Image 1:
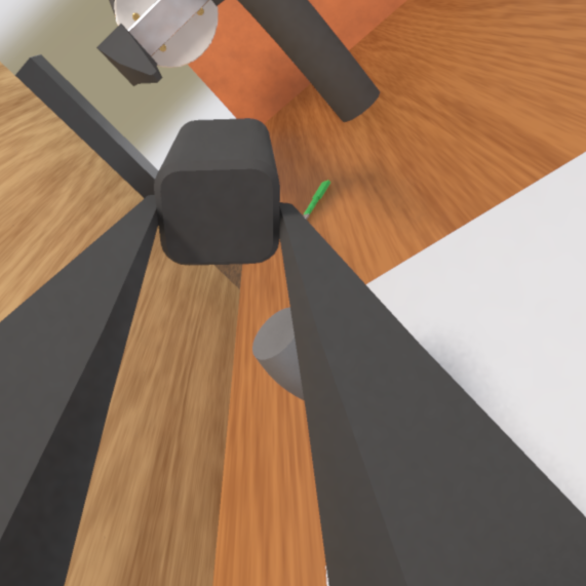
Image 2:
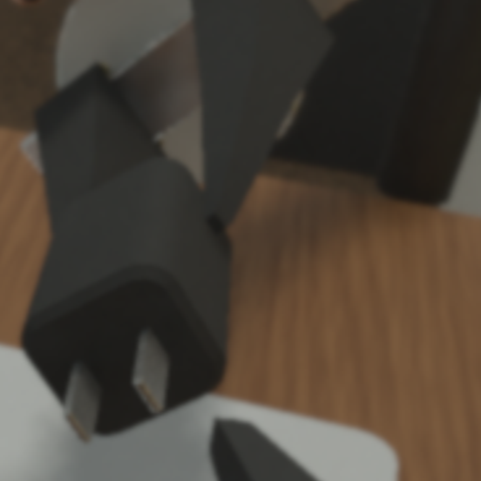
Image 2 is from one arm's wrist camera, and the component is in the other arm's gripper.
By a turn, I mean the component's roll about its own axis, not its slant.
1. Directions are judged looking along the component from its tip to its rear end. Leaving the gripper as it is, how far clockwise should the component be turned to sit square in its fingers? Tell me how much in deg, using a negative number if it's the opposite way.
-6
